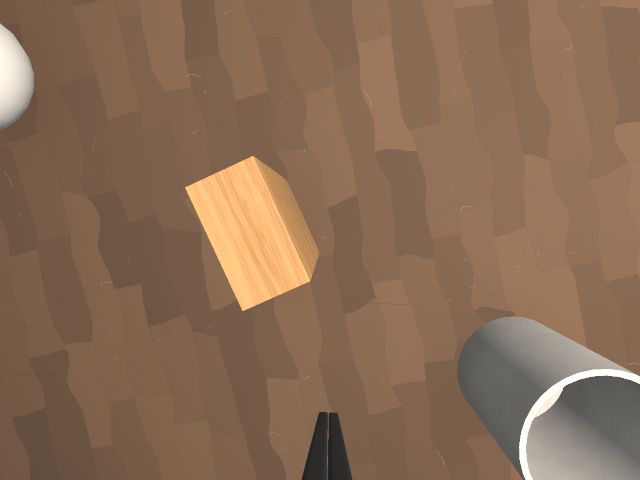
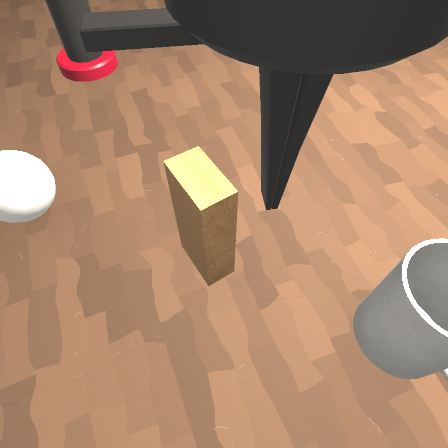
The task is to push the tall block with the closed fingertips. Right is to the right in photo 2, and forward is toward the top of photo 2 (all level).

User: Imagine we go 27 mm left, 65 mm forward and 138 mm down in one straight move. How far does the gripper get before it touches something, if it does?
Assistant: About 68 mm
